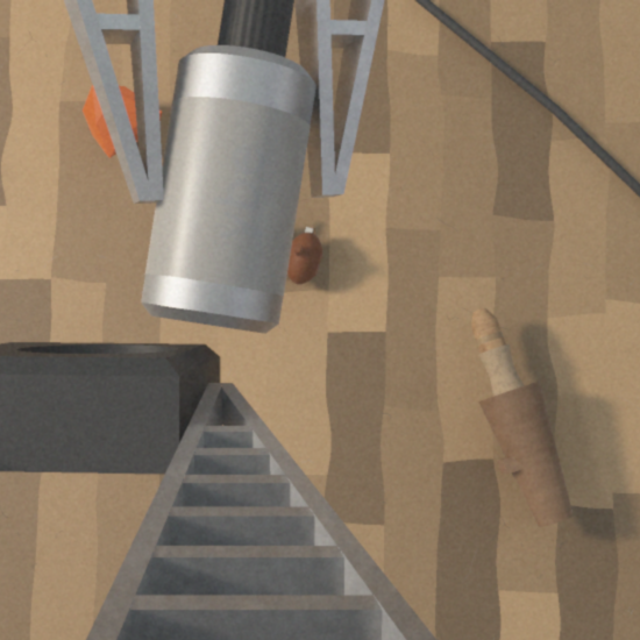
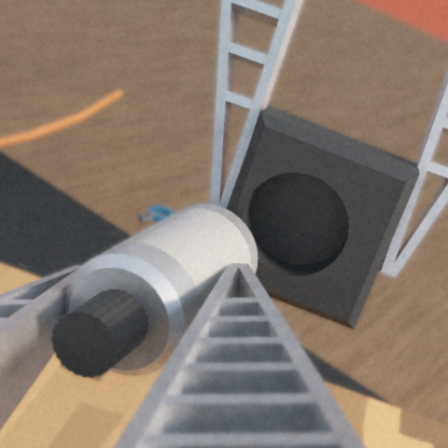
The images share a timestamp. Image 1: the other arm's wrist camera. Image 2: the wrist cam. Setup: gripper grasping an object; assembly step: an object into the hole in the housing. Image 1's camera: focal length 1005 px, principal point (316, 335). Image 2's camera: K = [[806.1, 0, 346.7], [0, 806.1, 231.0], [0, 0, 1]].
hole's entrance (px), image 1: (98, 348)
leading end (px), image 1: (208, 324)
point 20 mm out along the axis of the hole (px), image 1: (98, 223)
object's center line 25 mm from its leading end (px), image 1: (231, 180)
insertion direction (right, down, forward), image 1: [-0.01, 1.00, 0.05]
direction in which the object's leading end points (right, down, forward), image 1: [-0.15, 0.99, 0.00]
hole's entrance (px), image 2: (295, 225)
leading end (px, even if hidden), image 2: (212, 251)
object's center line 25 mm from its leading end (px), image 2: (166, 284)
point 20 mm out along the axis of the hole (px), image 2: (283, 248)
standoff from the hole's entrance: 3.6 mm
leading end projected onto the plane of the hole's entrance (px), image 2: (215, 247)
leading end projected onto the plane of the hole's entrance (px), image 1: (208, 345)
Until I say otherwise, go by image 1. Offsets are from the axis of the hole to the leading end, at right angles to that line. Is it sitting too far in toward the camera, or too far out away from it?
Too far out away from it
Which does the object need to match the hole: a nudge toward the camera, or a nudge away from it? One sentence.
It needs a nudge toward the camera.
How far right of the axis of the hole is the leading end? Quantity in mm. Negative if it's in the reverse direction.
18.0
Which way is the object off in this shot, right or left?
It's off to the right.
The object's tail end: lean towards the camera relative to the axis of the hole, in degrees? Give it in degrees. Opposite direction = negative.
-1.3
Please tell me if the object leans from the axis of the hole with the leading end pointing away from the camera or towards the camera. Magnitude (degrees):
1.3° towards
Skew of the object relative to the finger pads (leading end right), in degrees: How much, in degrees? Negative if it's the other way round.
-12.7
